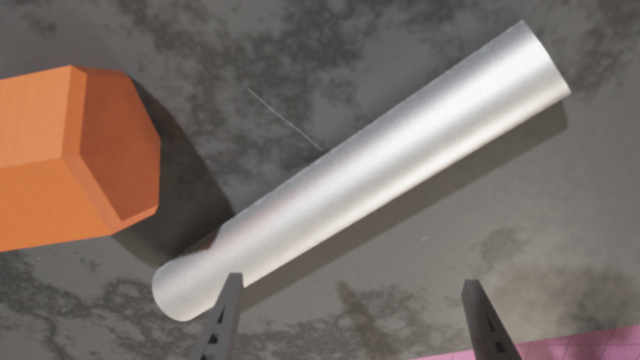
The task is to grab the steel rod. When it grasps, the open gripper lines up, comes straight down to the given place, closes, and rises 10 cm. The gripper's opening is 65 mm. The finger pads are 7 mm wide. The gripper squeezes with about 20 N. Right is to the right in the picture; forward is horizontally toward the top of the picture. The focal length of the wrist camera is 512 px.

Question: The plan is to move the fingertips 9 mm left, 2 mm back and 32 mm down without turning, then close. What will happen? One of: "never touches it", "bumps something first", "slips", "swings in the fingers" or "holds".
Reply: slips

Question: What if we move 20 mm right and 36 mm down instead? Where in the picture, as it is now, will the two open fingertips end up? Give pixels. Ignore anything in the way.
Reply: (313, 202) and (499, 208)

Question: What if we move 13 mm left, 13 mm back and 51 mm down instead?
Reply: (232, 201) and (398, 206)

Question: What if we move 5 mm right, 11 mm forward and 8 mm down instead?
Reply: (259, 236) and (479, 242)

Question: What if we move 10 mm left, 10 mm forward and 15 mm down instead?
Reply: (214, 221) and (426, 227)
